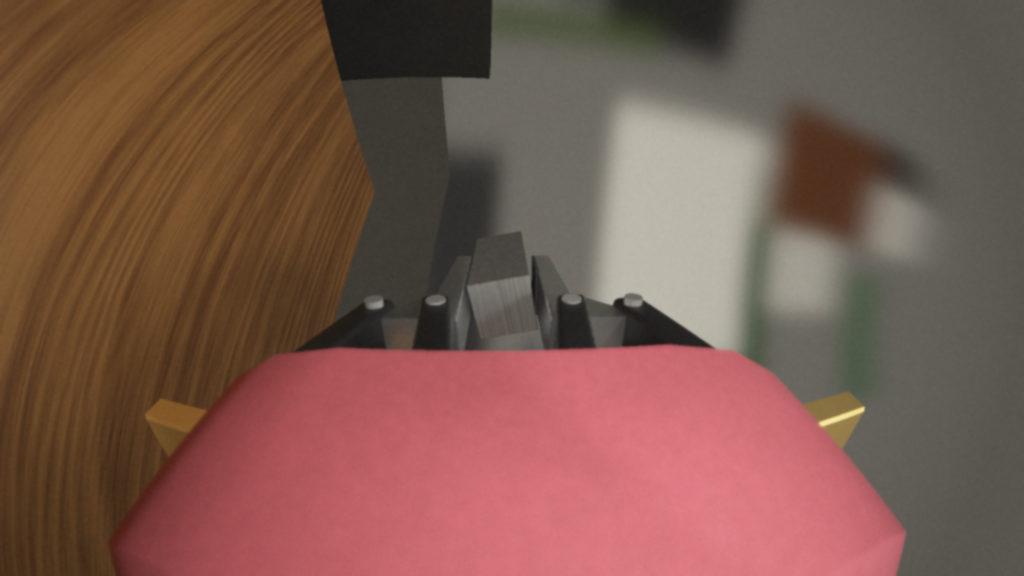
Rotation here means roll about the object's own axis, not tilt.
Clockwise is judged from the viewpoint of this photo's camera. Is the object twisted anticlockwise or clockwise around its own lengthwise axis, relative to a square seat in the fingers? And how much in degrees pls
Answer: anticlockwise, 10°
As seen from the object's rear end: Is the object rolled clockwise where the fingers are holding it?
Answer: no
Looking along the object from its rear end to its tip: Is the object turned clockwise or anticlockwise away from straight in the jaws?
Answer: anticlockwise
